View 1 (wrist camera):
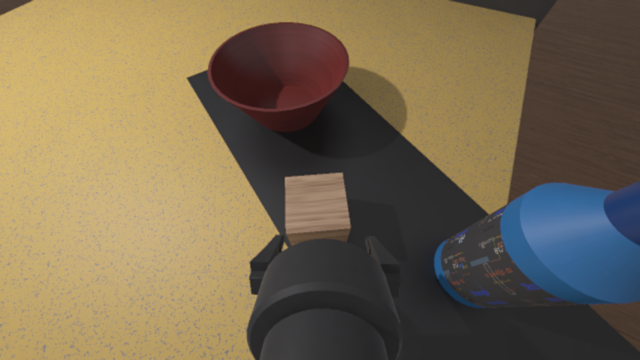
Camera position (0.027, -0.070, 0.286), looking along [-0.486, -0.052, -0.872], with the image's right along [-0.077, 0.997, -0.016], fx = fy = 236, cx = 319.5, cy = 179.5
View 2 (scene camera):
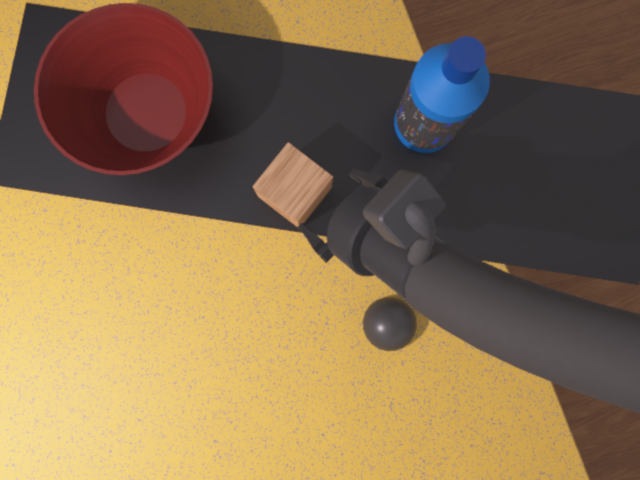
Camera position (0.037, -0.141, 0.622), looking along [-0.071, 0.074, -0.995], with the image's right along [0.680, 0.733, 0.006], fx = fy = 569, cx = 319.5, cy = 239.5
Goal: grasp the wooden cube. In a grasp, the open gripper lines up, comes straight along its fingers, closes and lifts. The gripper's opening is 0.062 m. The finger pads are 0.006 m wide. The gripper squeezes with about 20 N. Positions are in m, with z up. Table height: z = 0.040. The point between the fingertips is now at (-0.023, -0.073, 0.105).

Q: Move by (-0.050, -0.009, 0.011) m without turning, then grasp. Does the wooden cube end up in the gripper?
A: No

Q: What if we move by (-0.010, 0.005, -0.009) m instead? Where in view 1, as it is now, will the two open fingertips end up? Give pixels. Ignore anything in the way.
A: (294, 229) and (369, 230)

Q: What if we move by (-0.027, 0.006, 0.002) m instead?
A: (296, 204) and (372, 205)

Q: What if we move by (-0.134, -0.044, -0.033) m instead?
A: (269, 130) and (321, 130)

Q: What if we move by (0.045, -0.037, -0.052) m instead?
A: (244, 300) and (315, 302)

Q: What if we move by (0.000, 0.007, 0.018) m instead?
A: (290, 231) and (379, 232)

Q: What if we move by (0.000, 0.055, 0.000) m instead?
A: (356, 242) and (438, 244)

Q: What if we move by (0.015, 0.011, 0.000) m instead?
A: (296, 259) and (380, 260)
